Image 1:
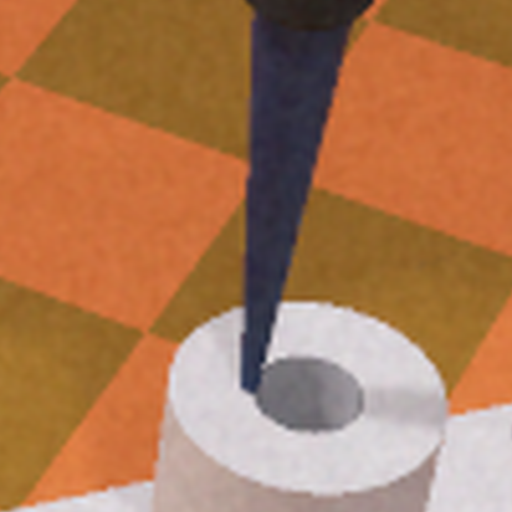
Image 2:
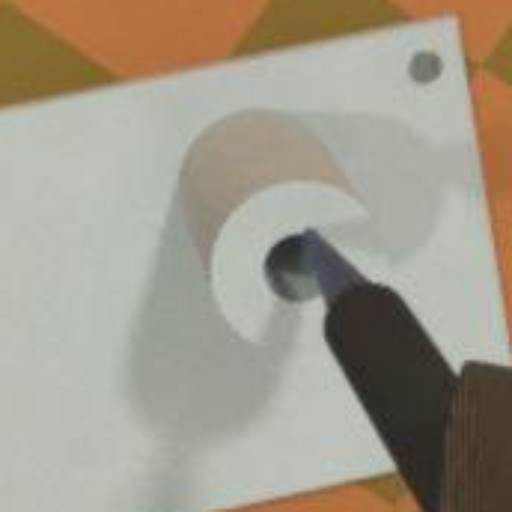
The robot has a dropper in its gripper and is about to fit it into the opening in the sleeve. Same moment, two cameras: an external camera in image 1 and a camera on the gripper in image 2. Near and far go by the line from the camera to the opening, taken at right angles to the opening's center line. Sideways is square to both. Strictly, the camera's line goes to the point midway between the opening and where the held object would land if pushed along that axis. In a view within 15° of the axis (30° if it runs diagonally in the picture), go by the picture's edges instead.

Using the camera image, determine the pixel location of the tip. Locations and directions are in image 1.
(249, 386)

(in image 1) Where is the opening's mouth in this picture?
(308, 394)

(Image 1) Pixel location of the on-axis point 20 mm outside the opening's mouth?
(344, 192)

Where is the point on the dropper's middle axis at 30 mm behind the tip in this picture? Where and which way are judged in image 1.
(295, 69)

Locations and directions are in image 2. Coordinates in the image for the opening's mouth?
(299, 268)

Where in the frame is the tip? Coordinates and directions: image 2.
(309, 232)

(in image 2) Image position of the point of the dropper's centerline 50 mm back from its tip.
(391, 363)

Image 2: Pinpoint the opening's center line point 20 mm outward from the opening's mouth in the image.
(325, 319)

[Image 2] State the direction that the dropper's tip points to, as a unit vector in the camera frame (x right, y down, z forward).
[-0.17, -0.30, 0.94]

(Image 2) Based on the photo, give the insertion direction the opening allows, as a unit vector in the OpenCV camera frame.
[-0.16, -0.31, 0.94]

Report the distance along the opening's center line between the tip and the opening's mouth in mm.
0.2 mm

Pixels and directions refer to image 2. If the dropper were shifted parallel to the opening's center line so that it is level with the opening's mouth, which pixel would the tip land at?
(309, 232)

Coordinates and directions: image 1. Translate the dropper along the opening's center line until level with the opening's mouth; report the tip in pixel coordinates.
(249, 388)

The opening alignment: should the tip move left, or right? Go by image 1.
right

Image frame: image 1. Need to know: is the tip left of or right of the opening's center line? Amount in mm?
left, 4.5 mm

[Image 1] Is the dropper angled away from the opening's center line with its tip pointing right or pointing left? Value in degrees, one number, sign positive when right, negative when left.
1

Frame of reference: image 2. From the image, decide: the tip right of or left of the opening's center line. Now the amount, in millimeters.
right, 3.0 mm
